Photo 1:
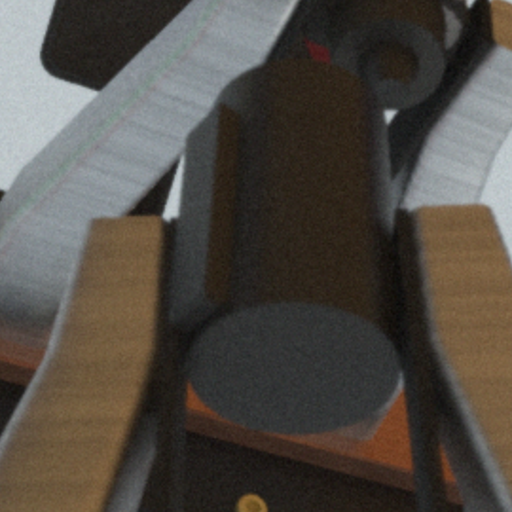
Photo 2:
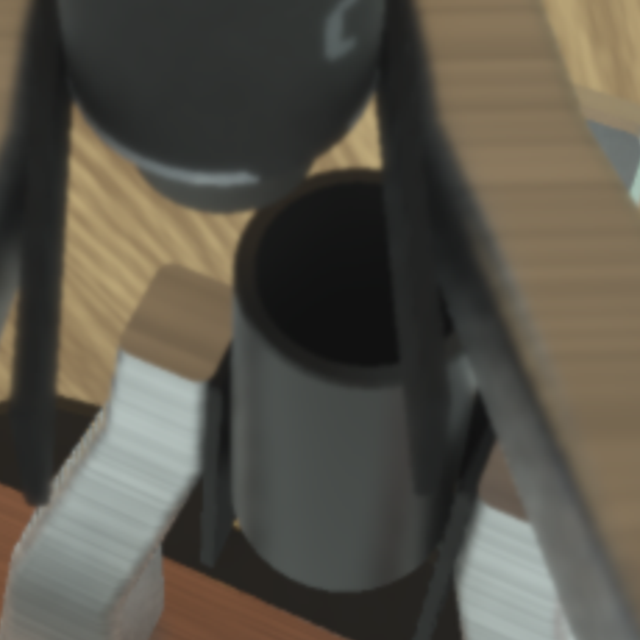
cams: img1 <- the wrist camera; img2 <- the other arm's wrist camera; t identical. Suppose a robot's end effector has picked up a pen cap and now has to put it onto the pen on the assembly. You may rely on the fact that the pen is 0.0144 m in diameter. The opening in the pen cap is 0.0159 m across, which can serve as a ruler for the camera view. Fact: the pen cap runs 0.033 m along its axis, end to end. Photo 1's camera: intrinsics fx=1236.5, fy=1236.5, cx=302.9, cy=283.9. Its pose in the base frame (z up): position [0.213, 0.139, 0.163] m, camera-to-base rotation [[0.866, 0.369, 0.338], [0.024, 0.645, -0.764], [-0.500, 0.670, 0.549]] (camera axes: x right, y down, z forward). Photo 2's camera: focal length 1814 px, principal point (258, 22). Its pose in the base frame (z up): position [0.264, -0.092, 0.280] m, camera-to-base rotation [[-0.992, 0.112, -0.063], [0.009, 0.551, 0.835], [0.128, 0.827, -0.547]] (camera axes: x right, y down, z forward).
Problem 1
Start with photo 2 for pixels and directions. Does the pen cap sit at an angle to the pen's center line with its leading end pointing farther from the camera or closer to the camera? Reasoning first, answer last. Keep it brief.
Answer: Leading end at (364, 270)
30 mm back along its center line: (343, 468)
If it were straight, that would be at (347, 460)
The difference has a component of 8.9 px closer to the camera
At about 10.92 px/mm, that's 8.9 / 10.92 = 0.8 mm
Its tail end leans asin(0.8 / 30) = 2° that way, so its leading end points farther from the camera
Answer: Farther
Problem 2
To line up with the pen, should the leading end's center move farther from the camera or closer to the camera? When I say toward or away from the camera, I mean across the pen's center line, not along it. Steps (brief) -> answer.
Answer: Photo 2: leading end at (364, 270), pen at (225, 178)
Photo 1: leading end at (297, 128), pen at (389, 94)
Let g be the gap along the axis, d the offset away from photo 2's camera, and s the offset to the right in photo 2
s ≈ 10.0 mm
In photo 2 it looks 6.8 mm out along the axis: 0.57 g - 0.82 d + 0.06 s = 6.8
In photo 1 it looks -10.0 mm across the axis (right is positive): 0.44 d - 0.9 s = -10.0
Solving: g = 7.6 mm, d = -2.3 mm
Answer: Farther
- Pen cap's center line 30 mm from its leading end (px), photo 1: (293, 347)
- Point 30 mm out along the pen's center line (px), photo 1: (402, 289)
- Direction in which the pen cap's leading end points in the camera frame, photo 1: [0.01, -0.74, 0.67]
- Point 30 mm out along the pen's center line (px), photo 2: (230, 387)
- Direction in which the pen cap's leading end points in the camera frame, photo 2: [0.01, -0.66, -0.75]
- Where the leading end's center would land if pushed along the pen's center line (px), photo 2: (369, 210)
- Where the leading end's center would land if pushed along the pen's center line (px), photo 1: (298, 84)
